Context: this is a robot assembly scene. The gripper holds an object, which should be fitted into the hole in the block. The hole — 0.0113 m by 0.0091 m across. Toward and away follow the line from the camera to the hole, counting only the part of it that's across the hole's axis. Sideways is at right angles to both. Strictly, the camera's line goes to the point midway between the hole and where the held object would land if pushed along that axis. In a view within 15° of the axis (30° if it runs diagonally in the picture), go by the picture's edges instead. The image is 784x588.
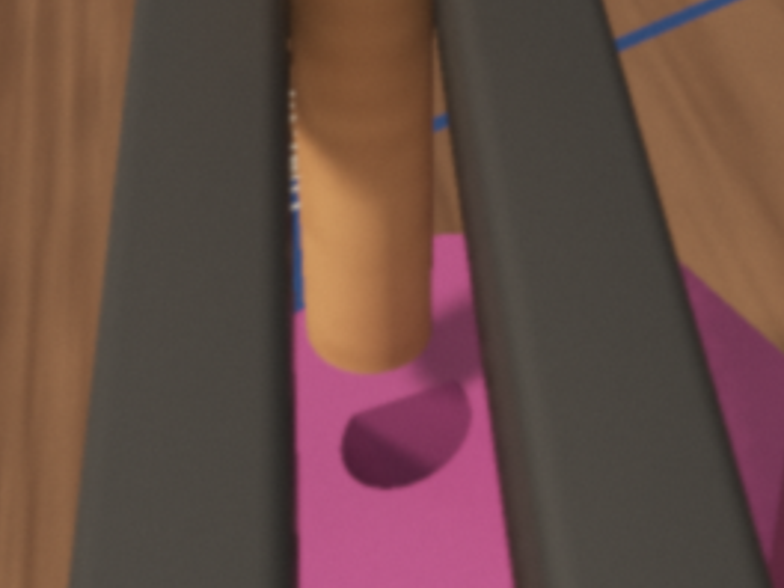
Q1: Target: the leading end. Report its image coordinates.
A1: (369, 325)

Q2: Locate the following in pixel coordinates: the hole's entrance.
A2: (405, 429)

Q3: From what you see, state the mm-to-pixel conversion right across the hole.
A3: 12.7

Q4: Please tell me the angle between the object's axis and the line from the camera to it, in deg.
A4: 43

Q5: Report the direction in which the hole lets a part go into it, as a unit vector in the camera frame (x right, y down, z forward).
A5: [0.40, 0.79, 0.46]

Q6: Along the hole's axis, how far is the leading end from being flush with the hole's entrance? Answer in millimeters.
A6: 7.1 mm

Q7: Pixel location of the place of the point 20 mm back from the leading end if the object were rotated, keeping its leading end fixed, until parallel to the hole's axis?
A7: (264, 142)

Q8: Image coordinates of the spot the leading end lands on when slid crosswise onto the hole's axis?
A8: (370, 369)

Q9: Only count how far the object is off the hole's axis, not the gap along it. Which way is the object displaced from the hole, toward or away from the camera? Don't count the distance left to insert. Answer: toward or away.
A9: away

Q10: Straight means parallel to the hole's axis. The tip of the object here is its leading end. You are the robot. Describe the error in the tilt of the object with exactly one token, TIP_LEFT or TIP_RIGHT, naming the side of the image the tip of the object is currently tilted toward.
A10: TIP_LEFT

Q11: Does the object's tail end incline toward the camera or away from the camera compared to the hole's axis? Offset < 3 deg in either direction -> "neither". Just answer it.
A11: Toward
